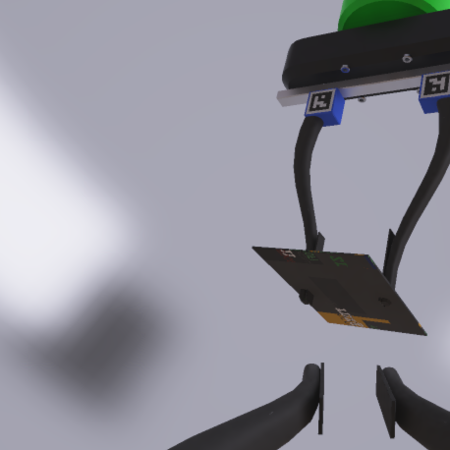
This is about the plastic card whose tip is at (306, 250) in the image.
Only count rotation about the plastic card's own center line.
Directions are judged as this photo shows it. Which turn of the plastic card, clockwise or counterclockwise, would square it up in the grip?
counterclockwise
